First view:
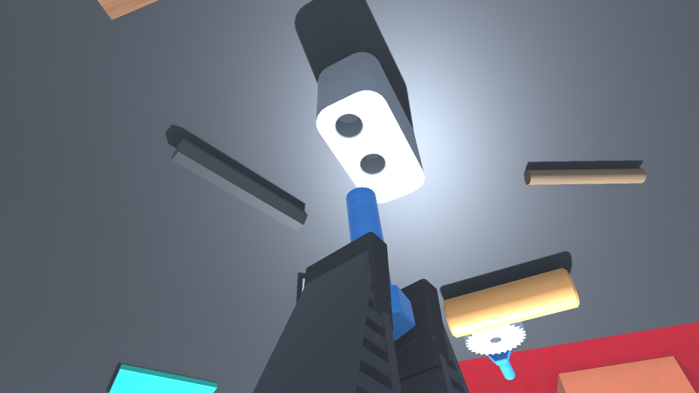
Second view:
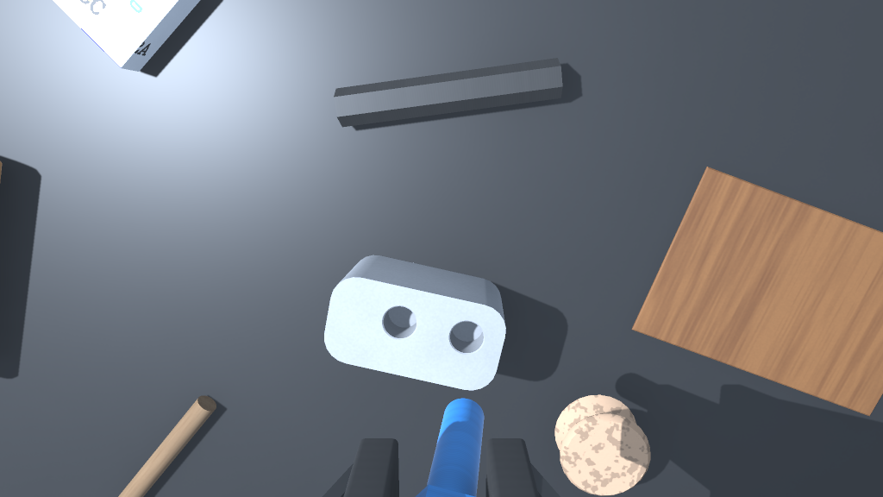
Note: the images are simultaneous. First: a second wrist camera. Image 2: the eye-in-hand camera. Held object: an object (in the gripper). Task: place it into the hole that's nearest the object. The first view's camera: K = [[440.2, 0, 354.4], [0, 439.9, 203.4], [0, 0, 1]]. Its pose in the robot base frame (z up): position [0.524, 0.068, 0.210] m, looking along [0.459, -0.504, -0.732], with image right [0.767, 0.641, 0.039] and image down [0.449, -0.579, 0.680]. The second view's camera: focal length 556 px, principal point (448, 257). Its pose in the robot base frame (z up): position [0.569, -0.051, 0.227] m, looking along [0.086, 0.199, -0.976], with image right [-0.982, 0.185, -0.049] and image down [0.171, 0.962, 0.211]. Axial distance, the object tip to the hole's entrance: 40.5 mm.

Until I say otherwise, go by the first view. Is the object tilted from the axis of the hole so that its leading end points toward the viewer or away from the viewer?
toward
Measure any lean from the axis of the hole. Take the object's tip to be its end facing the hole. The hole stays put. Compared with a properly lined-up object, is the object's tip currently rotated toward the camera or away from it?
The tip is rotated 2° toward the camera.
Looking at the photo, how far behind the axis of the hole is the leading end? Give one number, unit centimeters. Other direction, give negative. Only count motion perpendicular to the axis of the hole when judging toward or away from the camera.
-0.2
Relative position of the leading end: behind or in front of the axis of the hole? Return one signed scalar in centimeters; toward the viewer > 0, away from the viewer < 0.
0.2
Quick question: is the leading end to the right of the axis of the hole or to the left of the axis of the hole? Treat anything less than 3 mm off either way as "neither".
neither
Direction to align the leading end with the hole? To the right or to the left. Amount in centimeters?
0.2 cm left
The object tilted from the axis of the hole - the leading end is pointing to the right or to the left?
left
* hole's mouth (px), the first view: (348, 126)
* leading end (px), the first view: (360, 198)
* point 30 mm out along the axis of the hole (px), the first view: (351, 180)
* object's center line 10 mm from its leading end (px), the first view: (364, 224)
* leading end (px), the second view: (464, 416)
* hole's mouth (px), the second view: (466, 337)
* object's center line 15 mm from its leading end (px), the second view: (457, 456)
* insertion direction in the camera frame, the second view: [0.05, -0.21, 0.98]
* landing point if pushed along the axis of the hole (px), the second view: (467, 347)
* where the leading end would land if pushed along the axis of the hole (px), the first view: (355, 121)
